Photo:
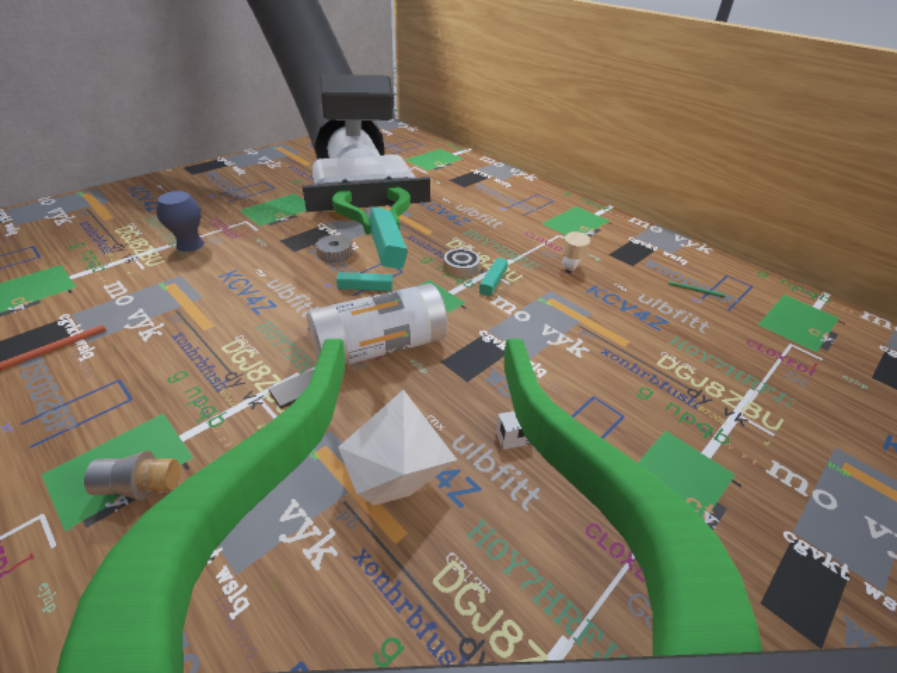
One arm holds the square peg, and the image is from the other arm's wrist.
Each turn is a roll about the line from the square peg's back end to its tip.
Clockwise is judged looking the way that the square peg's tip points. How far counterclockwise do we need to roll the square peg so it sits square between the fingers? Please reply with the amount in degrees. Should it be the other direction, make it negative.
-17
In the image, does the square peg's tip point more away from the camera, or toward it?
Toward
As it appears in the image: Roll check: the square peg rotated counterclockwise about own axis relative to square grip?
No
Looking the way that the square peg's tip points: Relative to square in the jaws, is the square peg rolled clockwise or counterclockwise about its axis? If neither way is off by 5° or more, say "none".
Counterclockwise
